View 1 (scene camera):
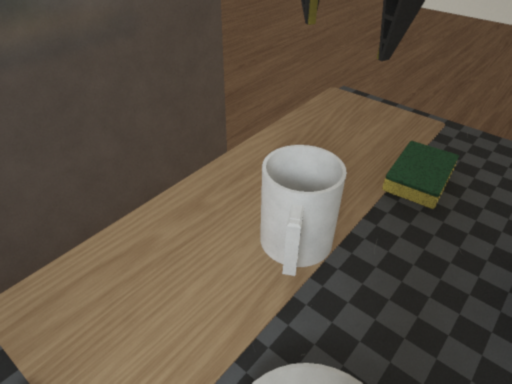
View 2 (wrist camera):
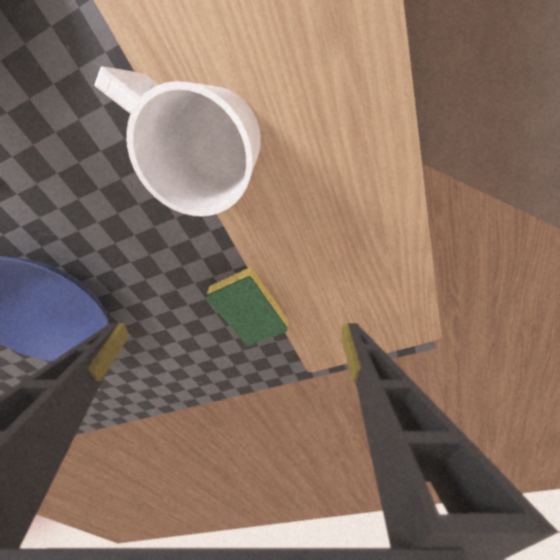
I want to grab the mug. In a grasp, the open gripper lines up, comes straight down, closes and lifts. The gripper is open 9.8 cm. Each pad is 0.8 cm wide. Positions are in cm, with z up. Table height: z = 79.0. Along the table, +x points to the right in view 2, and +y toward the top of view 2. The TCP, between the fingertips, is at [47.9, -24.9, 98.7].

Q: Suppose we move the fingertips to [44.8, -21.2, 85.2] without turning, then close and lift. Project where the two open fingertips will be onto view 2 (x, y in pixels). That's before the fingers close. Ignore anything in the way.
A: [152, 174] and [276, 174]

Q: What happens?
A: It's held firmly, and lifts cleanly.

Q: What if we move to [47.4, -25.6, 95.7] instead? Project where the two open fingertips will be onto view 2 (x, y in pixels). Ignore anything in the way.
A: [146, 299] and [320, 299]

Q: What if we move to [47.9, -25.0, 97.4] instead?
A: [140, 311] and [335, 311]

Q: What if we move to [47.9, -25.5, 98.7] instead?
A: [131, 338] and [339, 338]

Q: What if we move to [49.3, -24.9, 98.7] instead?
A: [158, 329] and [372, 329]

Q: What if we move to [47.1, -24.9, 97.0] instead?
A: [127, 304] and [319, 304]

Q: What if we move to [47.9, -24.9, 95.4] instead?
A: [155, 287] and [330, 287]

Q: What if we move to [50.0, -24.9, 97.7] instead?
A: [179, 314] and [379, 314]
